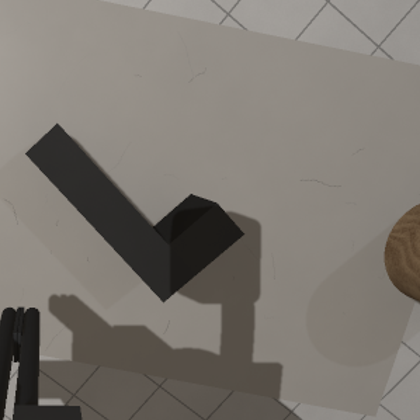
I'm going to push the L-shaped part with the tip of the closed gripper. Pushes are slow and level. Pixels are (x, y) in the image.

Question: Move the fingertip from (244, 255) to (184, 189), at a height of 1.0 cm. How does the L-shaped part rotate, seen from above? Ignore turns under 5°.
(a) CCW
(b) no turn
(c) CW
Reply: a
